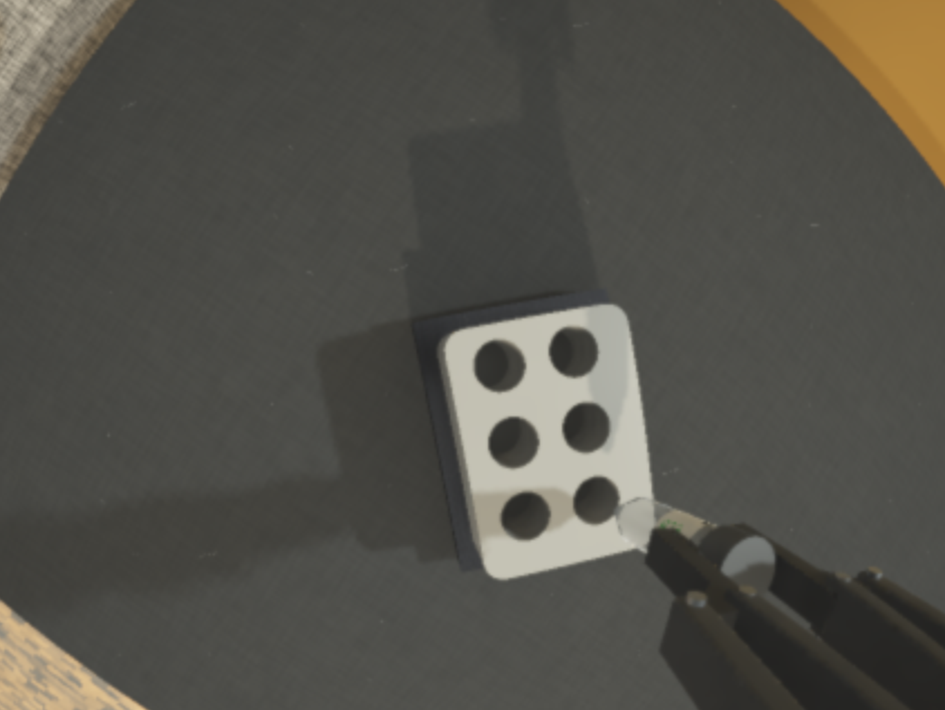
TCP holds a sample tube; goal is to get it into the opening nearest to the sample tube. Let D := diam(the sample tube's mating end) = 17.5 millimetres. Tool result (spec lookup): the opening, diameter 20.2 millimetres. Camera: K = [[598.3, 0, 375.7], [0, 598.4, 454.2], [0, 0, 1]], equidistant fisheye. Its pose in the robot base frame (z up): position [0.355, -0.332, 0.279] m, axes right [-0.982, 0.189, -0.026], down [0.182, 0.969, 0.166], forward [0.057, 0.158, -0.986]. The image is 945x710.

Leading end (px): (619, 511)
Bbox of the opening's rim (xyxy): [572, 475, 619, 525]
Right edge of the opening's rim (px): (619, 500)
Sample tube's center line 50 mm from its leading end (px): (692, 546)
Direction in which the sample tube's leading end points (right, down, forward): [-0.09, -0.14, 0.99]
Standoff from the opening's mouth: 13 mm
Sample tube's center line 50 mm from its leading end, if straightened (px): (675, 552)
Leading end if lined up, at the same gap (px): (607, 508)
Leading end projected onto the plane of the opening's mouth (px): (607, 502)

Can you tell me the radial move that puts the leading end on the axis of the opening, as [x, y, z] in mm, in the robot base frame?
[4.6, -1.8, 0.0]

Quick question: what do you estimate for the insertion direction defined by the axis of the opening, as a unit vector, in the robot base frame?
[0.00, 0.00, -1.00]

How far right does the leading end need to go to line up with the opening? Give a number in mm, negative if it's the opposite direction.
-5

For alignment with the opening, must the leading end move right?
No

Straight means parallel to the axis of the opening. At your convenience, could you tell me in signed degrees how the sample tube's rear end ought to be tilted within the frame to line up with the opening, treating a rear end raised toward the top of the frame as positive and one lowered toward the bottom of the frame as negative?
-2°

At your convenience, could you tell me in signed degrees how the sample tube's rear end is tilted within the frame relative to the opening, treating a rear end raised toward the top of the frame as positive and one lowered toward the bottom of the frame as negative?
+2°

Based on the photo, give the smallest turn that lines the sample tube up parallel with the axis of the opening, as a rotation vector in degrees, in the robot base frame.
[0, 7, 0]

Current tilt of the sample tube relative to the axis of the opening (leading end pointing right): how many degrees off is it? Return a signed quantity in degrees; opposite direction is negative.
-7
